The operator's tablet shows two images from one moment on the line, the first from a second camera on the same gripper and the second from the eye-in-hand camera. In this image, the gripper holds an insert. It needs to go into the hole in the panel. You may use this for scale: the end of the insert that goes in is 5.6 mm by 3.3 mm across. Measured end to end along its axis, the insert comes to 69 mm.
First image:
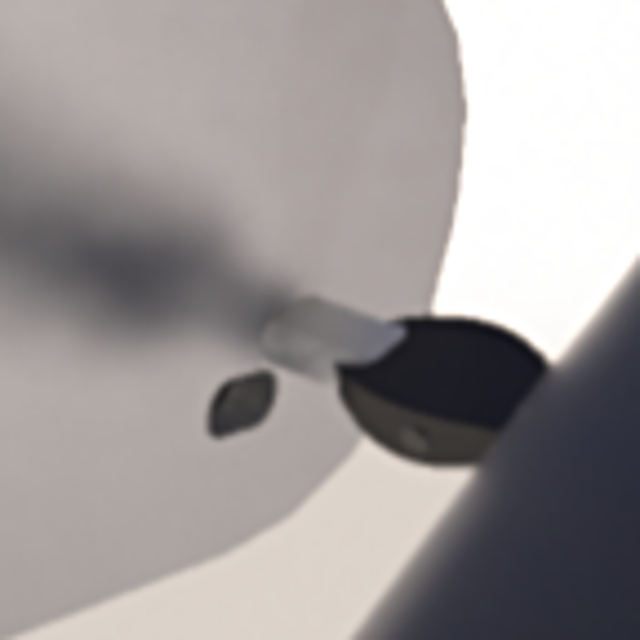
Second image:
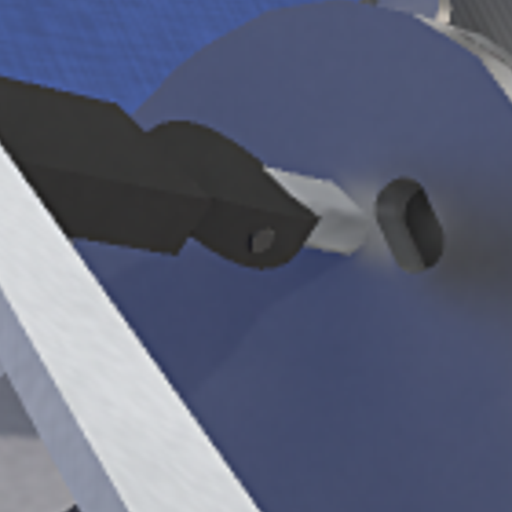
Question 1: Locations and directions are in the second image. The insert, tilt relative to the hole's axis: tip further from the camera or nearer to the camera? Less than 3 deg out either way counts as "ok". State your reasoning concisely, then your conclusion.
Tip at [337, 217]
30 mm back along its center line: [25, 152]
If it were straight, that would be at [26, 154]
The difference has a component of 1.0 px further from the camera
At about 12.42 px/mm, that's 1.0 / 12.42 = 0.1 mm
Its rear end leans asin(0.1 / 30) = 0° that way
Answer: ok
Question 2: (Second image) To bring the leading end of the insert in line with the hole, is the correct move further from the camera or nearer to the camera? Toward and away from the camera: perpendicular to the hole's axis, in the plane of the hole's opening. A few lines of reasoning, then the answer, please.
The second image: tip at [337, 217], hole at [409, 224]
The first image: tip at [290, 328], hole at [242, 403]
Let g be the gap along the axis, d the offset away from the second image's camera, and s the offset downward in the second image
s ≈ 0.5 mm
In the second image it looks 4.6 mm out along the axis: 0.57 g + 0.82 d = 4.6
In the first image it looks 0.7 mm out along the axis: 0.83 g + 0.14 d - 0.54 s = 0.7
Solving: g = 0.3 mm, d = 5.4 mm
Answer: Nearer
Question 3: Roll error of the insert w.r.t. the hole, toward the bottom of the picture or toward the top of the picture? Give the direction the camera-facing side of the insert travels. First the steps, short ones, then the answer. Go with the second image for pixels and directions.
Across its tip, its midline runs from [324, 237] to [350, 198]
Matched to the hole, that would run from [319, 230] to [355, 205]
So it's rolled about 22° toward the top of the picture
Answer: Up
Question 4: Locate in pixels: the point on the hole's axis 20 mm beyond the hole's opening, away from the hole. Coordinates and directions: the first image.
[516, 512]
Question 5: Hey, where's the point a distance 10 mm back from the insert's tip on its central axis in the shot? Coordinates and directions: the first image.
[423, 378]
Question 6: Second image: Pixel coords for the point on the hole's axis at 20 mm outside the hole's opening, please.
[212, 184]
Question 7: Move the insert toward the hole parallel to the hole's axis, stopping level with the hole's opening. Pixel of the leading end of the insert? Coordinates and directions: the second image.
[339, 217]
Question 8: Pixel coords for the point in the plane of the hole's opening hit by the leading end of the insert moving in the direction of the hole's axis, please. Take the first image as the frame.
[287, 327]
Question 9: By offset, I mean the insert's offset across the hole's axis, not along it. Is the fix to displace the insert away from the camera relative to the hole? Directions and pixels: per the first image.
No
